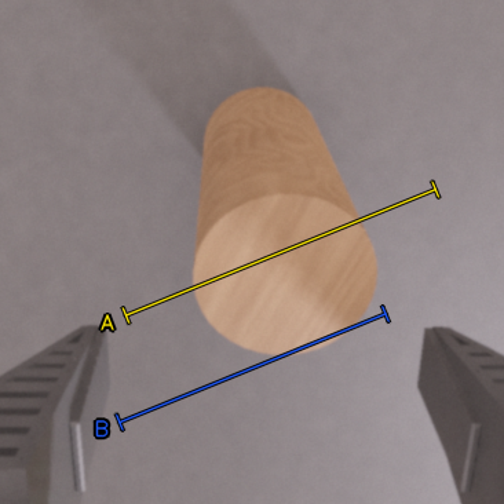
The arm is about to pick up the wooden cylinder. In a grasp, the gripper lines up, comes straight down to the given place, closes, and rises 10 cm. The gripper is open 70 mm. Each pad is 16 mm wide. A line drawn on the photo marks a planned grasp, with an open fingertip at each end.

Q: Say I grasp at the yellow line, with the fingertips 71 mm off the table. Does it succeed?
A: Yes.
